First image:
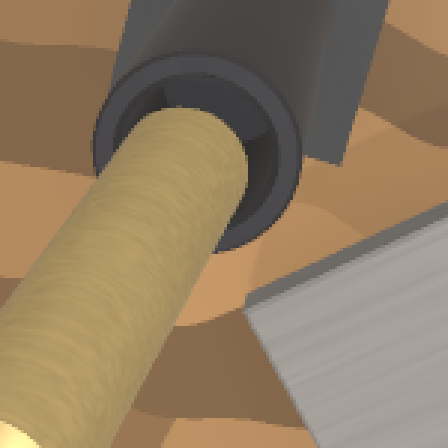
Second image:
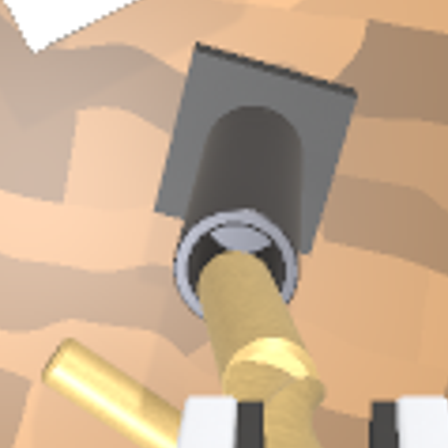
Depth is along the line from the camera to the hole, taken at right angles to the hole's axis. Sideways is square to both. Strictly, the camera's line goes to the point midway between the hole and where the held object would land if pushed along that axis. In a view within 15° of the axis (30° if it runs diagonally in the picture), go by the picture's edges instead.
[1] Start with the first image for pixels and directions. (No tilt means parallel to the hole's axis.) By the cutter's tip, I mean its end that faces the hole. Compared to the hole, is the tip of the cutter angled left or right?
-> Right.

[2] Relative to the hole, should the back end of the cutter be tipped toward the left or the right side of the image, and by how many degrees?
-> Toward the right side, 4 degrees

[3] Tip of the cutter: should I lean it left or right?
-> Left.

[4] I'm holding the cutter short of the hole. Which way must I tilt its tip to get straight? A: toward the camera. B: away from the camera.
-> B

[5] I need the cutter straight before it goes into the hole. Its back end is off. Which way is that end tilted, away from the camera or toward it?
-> Away from the camera.

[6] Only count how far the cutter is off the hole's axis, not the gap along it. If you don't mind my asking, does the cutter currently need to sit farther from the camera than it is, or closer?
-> farther
